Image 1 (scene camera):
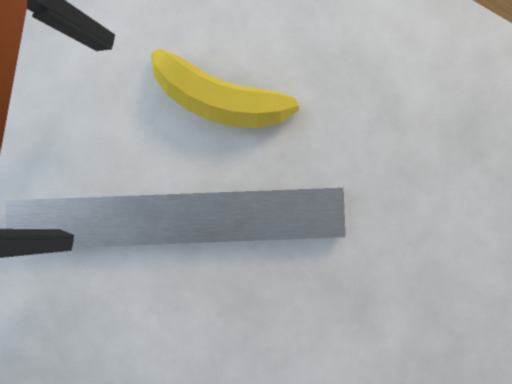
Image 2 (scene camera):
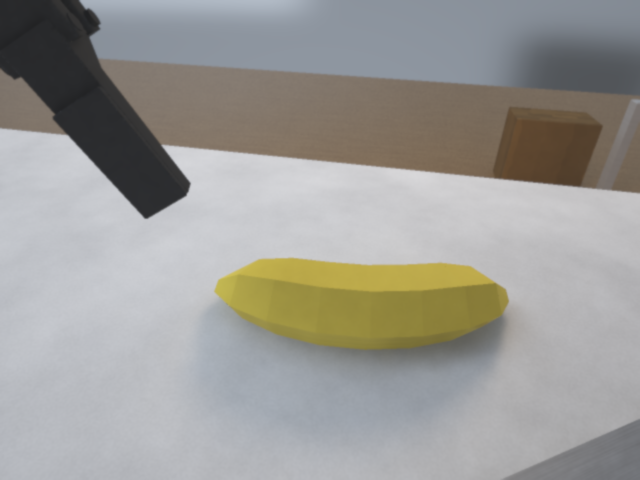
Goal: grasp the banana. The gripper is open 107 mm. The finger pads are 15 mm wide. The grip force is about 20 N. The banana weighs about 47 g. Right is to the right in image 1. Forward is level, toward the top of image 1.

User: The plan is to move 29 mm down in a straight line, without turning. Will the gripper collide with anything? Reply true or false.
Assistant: false
